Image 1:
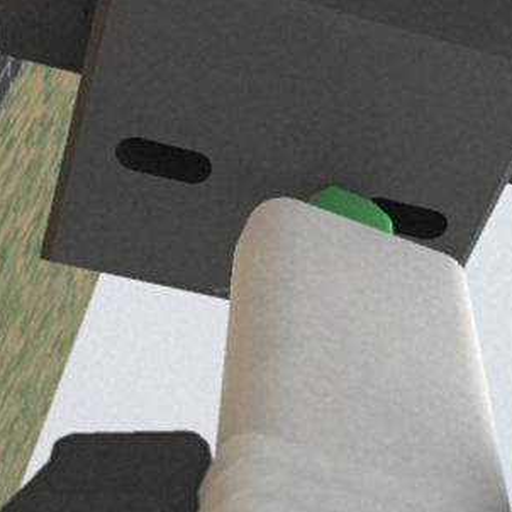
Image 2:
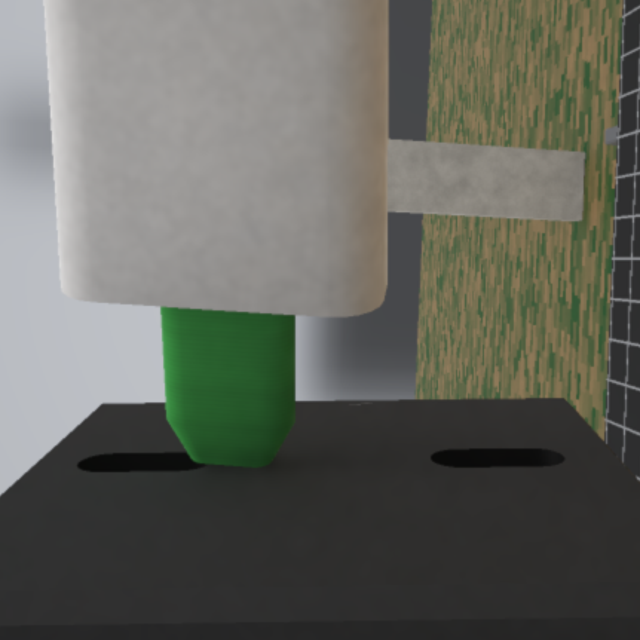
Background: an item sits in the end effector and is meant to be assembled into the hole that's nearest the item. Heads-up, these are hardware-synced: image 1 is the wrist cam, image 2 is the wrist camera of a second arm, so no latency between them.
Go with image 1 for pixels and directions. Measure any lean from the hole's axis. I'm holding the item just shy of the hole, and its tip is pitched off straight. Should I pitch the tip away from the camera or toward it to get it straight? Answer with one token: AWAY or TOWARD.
TOWARD
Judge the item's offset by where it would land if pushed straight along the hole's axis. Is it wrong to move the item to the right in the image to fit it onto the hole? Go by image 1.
No
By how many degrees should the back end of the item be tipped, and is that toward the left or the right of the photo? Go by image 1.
2.6°, toward the left.
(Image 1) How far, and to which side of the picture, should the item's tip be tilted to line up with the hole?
2.6° to the right
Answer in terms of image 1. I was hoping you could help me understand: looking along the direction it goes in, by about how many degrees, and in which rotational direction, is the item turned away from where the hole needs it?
5.9° clockwise
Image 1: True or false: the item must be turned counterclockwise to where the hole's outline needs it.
True
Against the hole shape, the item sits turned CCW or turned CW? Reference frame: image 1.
CW
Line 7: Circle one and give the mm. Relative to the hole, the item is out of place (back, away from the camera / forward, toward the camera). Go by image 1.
Forward, toward the camera, 2.5 mm
